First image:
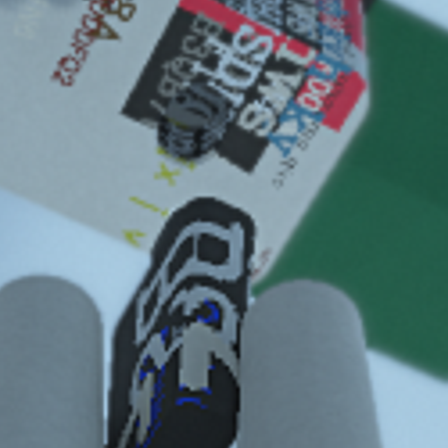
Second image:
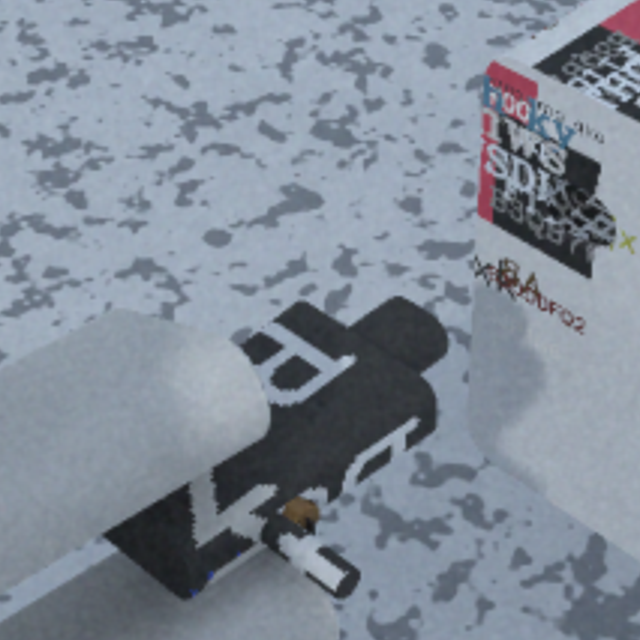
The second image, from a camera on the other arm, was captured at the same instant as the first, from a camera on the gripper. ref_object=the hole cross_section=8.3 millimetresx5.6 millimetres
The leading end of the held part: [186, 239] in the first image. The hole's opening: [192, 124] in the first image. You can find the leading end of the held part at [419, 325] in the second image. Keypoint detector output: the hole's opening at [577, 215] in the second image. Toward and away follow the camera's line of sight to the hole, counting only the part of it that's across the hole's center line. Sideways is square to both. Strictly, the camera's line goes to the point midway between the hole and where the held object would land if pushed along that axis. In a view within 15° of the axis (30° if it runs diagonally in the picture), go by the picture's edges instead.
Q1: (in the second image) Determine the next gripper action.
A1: It's lined up and straight, so guide it straight in.

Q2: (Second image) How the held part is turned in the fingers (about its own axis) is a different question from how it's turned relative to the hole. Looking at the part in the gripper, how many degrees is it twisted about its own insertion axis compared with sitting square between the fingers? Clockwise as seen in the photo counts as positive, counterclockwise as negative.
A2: 25°
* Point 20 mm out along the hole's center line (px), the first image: [183, 235]
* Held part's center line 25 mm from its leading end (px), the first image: [172, 416]
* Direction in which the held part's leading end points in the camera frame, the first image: [0.03, -0.58, 0.81]
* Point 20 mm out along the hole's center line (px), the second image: [433, 320]
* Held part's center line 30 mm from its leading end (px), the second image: [155, 516]
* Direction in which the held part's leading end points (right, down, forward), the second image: [0.68, -0.38, 0.63]
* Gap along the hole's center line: 21.4 mm
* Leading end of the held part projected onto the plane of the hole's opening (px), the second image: [573, 213]
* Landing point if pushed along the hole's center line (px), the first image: [195, 120]
